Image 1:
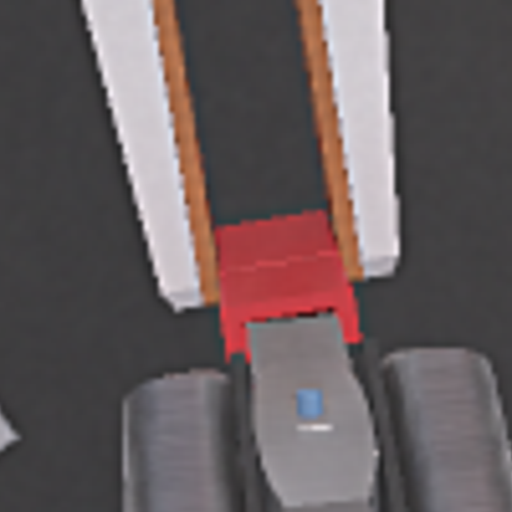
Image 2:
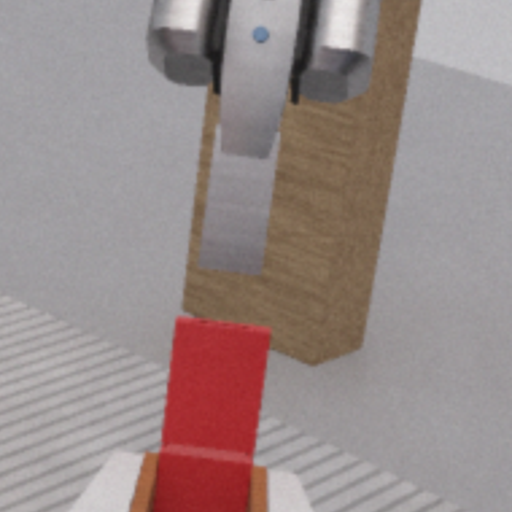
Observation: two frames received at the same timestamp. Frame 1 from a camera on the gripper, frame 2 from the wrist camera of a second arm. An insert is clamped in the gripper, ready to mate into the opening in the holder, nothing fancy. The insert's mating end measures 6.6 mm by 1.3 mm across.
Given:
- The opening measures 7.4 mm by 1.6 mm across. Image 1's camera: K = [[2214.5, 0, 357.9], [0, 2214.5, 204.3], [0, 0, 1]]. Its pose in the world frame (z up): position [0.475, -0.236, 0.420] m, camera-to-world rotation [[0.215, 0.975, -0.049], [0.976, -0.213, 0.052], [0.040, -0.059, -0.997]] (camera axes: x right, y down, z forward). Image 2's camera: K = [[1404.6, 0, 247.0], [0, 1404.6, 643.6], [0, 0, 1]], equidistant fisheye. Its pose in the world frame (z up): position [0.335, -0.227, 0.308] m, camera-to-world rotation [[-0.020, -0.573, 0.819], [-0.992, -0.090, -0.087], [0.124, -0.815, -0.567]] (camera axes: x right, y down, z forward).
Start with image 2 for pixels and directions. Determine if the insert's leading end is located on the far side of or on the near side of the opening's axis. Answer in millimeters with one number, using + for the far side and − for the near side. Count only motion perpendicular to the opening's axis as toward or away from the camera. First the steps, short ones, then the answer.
Image 2: tip at [229, 271], opening at [223, 324]
Image 1: tip at [292, 326], opening at [290, 325]
Let g be the gap along the axis, d the offset away from image 2's camera, and s the offset to the right in image 2
s ≈ -0.1 mm
In image 2 it looks 5.6 mm out along the axis: 0.99 g + 0.15 d = 5.6
In image 1 it looks 0.2 mm out along the axis: 0.23 g + 0.97 d - 0.03 s = 0.2
Solving: g = 5.8 mm, d = -1.2 mm
=> -1.2
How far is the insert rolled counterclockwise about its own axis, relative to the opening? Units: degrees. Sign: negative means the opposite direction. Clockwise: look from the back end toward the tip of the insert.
-4
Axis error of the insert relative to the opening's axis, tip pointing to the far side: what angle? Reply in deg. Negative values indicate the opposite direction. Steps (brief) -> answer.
If it were straight, the insert would be seen about 84° from end-on
It's seen about 87° from end-on
Its back end leans 87 - 84 = 3° to the far side, so its tip points to the near side
=> -3
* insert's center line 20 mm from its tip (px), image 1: [308, 411]
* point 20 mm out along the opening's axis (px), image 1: [303, 391]
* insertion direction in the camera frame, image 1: [-0.07, -0.17, 0.98]
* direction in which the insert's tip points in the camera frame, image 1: [-0.08, -0.22, 0.97]
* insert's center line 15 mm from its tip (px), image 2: [248, 130]
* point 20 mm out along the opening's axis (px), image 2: [248, 138]
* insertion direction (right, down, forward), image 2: [-0.13, 0.92, 0.36]
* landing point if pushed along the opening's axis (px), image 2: [222, 326]
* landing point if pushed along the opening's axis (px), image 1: [289, 309]
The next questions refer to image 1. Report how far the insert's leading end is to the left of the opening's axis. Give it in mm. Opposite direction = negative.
0.1
